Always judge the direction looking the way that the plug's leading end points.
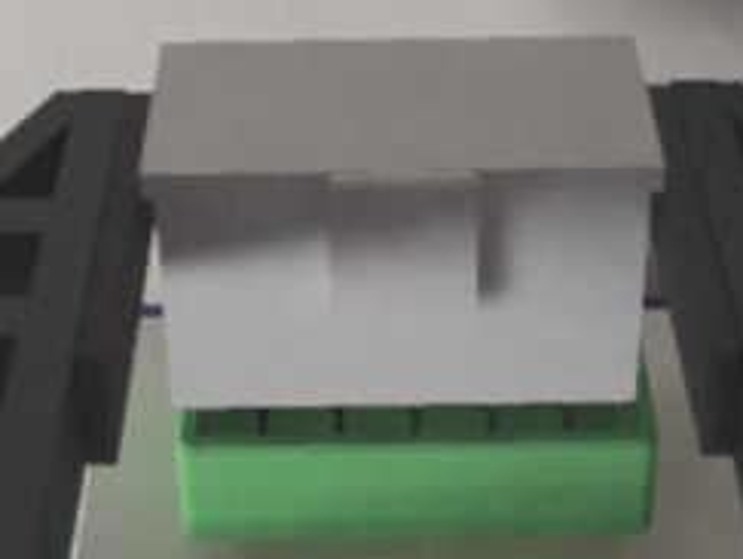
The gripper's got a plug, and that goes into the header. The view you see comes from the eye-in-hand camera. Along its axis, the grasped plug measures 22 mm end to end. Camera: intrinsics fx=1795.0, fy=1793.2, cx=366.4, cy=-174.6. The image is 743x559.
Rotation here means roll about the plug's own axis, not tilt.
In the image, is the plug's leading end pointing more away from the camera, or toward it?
Away

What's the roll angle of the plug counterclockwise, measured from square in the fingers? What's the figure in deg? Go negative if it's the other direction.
0
